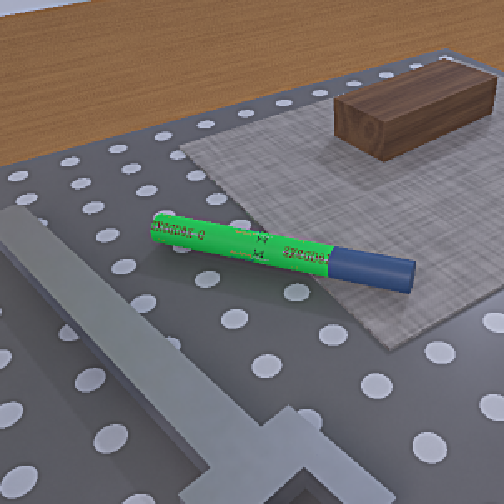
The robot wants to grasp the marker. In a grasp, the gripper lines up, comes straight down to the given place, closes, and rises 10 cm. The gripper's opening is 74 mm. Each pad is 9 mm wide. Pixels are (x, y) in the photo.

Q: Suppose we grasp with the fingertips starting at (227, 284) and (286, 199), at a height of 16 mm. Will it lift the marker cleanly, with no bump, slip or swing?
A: No
